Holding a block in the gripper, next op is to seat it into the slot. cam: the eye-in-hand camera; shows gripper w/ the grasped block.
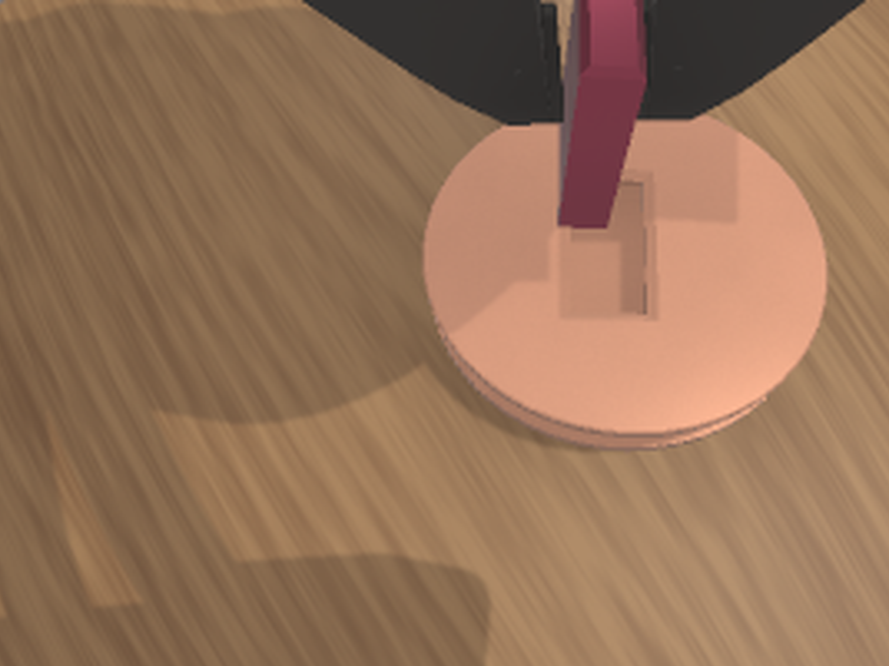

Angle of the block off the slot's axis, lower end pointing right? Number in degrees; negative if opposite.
-1.5
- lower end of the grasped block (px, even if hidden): [581, 172]
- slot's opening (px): [608, 240]
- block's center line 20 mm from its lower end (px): [596, 92]
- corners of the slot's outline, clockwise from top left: [570, 175], [643, 178], [648, 311], [570, 309]
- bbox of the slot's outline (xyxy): [570, 175, 648, 311]
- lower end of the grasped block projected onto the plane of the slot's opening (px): [575, 228]
